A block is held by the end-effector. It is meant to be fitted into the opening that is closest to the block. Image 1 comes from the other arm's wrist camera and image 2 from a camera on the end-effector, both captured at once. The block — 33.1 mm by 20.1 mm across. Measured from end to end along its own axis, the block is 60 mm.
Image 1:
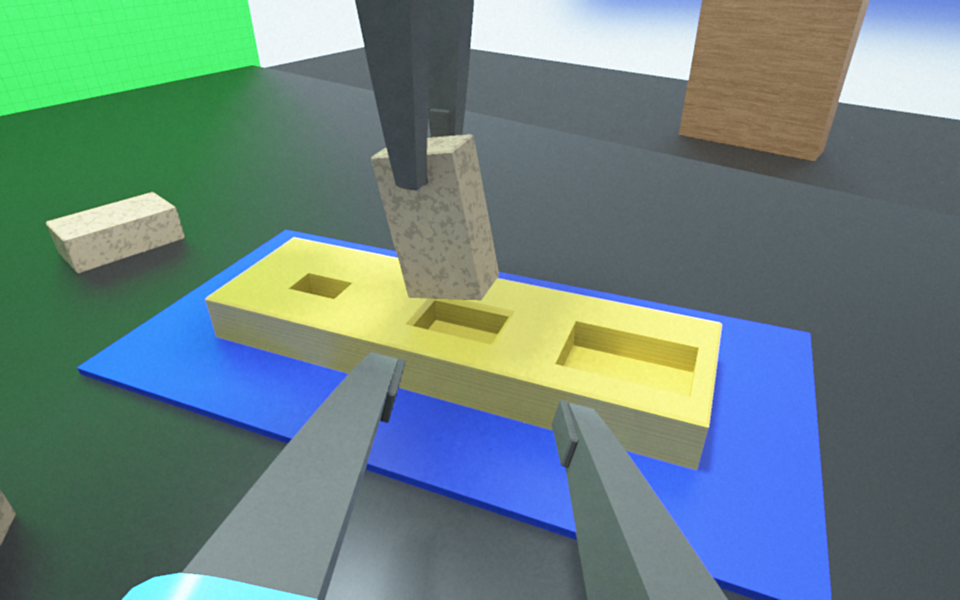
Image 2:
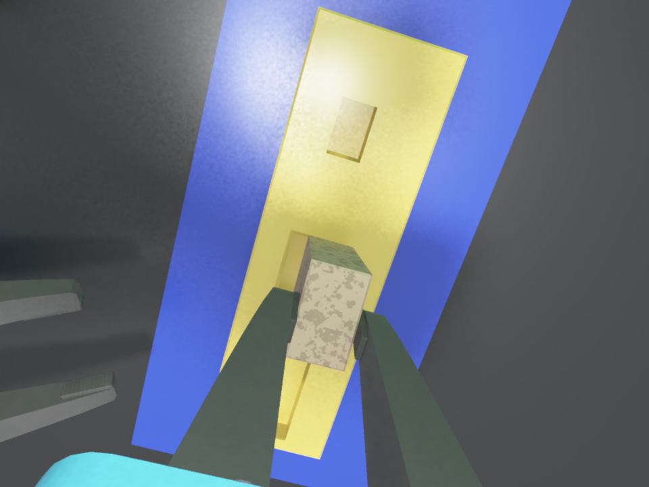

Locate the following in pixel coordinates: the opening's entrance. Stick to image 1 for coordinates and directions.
(461, 317)

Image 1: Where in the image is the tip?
(454, 287)

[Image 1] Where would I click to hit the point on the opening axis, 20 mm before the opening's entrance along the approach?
(459, 275)

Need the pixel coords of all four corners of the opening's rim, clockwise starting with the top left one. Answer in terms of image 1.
(434, 296), (509, 312), (490, 341), (411, 322)

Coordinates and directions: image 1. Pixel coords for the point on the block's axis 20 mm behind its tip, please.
(444, 243)

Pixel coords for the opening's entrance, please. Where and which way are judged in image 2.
(306, 275)

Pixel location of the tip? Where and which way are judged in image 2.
(320, 276)

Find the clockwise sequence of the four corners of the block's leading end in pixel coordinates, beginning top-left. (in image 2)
(309, 237), (350, 248), (331, 315), (291, 305)

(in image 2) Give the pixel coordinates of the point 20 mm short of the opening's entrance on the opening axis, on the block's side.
(304, 293)

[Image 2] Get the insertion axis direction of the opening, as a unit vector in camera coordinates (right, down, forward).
[0.00, -0.30, 0.95]

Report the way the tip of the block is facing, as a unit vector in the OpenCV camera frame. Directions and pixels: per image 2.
[-0.05, -0.13, 0.99]

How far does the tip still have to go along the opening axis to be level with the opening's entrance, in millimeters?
10 mm

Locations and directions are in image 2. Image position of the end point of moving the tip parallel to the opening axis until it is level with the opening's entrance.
(321, 268)

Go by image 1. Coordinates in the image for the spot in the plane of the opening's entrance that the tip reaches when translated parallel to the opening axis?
(455, 308)

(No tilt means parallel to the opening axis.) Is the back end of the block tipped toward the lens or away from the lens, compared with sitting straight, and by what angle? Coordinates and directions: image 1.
Away from the lens, 4°

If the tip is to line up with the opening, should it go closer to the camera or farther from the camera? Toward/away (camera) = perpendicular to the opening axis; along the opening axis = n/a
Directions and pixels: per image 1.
Closer

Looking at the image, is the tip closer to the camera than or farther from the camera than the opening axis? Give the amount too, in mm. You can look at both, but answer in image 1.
7 mm farther

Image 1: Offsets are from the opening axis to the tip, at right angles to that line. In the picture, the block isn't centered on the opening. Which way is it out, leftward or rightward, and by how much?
Leftward, 2 mm

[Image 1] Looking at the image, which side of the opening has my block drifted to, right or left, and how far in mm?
Left, 2 mm

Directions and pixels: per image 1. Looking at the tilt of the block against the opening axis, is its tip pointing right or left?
Right

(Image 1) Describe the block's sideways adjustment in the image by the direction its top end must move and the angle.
Right, 10°

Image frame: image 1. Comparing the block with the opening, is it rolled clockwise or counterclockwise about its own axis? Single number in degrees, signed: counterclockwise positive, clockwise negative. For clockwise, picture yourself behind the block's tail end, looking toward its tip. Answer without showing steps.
1

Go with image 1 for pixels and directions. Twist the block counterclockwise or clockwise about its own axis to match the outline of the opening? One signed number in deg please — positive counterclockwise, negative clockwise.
-1

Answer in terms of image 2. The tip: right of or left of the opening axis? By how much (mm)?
7 mm right

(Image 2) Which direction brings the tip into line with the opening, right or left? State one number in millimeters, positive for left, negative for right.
7
